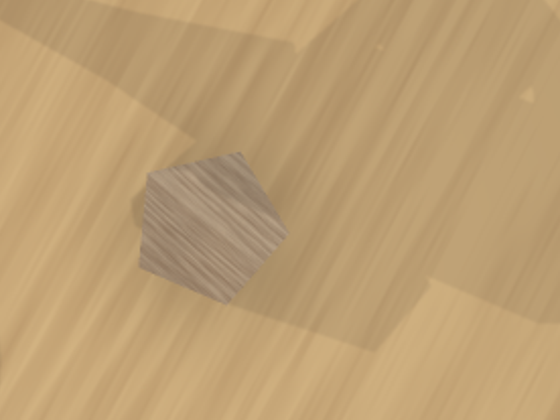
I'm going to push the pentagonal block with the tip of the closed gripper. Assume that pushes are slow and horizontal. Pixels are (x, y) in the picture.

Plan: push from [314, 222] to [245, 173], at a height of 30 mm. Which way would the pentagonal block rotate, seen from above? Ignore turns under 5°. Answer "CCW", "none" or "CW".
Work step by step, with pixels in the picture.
In the picture, it goes mostly left.
The center of mass is at [207, 229].
The push's line passes above the center of mass.
Pushing left, above the center of mass, turns it counterclockwise.
Answer: CCW
